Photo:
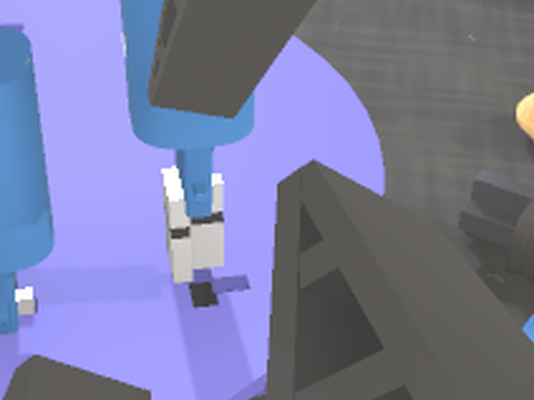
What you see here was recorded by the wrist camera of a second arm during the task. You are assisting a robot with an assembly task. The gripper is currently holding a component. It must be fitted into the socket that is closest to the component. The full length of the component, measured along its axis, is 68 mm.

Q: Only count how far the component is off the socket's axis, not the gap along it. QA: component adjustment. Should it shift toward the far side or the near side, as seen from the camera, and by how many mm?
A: Near side, 2.0 mm
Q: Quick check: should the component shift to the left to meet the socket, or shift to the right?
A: It should shift to the right.
